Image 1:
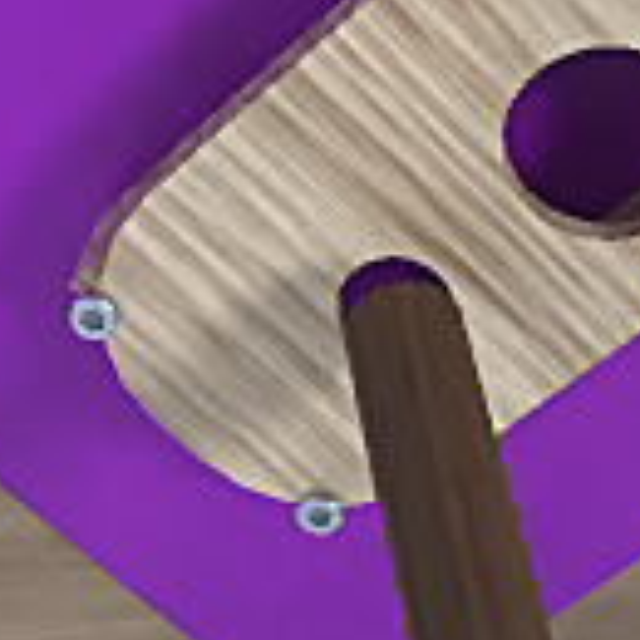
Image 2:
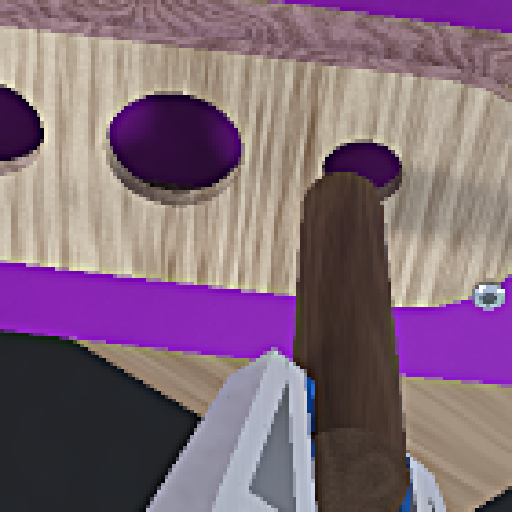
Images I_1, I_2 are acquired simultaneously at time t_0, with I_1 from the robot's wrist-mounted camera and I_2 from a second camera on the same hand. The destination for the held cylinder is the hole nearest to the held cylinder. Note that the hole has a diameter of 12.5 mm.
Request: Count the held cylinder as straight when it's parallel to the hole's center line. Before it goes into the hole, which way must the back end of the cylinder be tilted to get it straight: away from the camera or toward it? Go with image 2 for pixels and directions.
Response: The back end must be tilted 17.8° away from the camera.
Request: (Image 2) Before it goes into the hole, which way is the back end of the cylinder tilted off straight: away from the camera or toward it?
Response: The back end is tilted 17.8° toward the camera.
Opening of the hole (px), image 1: [395, 309]
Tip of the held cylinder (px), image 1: [403, 328]
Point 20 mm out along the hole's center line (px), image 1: [378, 415]
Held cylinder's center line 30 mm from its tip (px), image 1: [457, 555]
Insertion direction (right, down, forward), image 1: [-0.02, -0.63, 0.78]
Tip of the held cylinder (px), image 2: [342, 210]
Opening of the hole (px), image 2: [362, 173]
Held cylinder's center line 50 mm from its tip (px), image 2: [345, 369]
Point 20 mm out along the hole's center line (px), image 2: [363, 260]
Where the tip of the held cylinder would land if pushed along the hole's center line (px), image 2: [342, 176]
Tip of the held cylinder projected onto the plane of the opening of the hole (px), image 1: [409, 287]
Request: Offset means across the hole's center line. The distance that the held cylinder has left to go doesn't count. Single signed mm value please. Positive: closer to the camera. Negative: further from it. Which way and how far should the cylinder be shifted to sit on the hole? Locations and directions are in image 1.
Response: -2.8
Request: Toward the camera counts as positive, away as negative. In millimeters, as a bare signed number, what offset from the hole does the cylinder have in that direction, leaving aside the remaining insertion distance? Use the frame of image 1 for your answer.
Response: 2.8
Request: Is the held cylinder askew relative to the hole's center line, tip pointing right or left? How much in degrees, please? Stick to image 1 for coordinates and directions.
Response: Left, 15.0°
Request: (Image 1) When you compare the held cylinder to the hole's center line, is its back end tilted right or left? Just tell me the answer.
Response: Right
